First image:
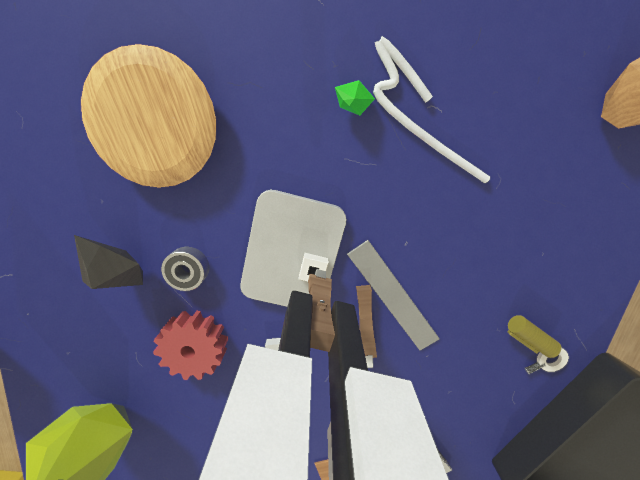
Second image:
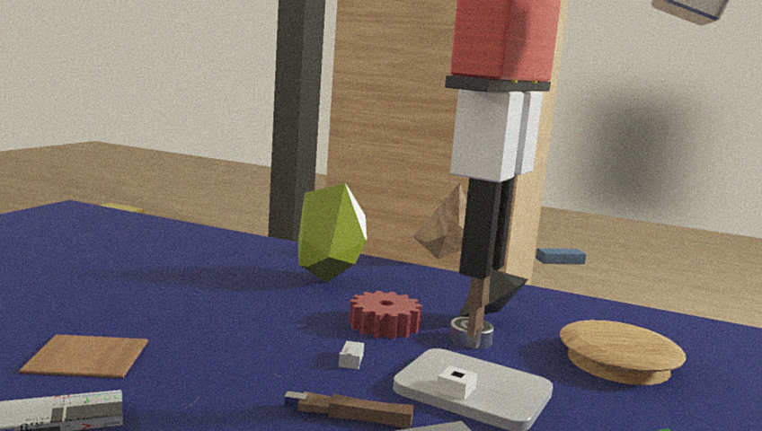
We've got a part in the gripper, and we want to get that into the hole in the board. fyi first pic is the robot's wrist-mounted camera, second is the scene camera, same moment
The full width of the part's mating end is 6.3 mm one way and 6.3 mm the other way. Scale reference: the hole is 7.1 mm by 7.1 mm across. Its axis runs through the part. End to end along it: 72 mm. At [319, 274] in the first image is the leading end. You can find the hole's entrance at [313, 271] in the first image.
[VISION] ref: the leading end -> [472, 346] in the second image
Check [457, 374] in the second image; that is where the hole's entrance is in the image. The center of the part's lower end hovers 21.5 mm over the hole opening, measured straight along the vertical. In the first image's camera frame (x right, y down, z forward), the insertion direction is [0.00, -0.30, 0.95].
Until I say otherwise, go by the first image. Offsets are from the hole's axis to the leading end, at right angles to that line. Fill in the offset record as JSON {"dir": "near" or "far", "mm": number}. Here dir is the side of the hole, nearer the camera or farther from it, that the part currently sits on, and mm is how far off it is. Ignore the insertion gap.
{"dir": "near", "mm": 7.4}
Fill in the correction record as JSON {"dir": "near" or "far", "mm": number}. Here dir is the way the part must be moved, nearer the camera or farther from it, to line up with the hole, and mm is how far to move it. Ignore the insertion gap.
{"dir": "far", "mm": 7.4}
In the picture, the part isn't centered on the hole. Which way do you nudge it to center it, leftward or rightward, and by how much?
Leftward, 4.7 mm
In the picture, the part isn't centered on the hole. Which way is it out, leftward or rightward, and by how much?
Rightward, 4.7 mm
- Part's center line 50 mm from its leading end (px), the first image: [319, 314]
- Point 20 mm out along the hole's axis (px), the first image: [312, 283]
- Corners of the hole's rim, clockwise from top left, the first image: [309, 265], [319, 268], [316, 276], [307, 274]
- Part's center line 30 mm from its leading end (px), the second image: [478, 297]
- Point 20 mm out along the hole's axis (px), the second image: [461, 343]
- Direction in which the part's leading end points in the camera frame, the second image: [-0.08, 0.97, 0.22]
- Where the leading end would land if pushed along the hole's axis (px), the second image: [468, 380]
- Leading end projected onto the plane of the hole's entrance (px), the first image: [319, 262]
